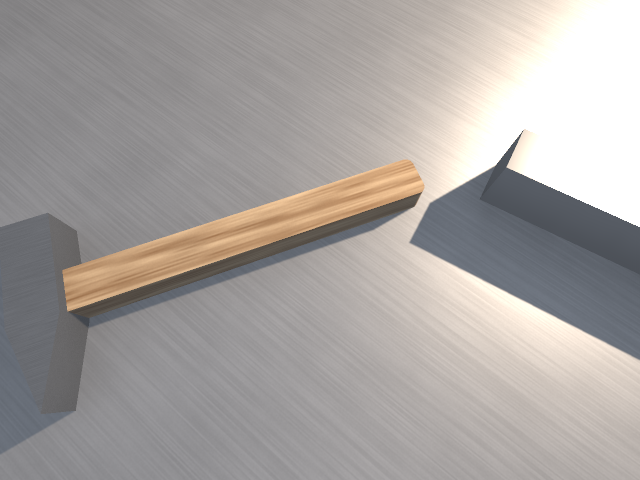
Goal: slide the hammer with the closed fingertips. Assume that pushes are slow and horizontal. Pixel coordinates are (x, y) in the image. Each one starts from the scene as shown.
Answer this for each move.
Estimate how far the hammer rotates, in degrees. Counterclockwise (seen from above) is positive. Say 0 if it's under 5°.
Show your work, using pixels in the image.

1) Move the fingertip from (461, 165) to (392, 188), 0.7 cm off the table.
Center of mass: (72, 287)
Looking along the push, its line passes 0.2 cm left of the center of mass.
That leaves almost no lever to turn it.
Answer: 0

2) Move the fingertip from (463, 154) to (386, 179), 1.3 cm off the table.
Center of mass: (72, 287)
Looking along the push, its line passes 0.1 cm right of the center of mass.
That leaves almost no lever to turn it.
Answer: 0
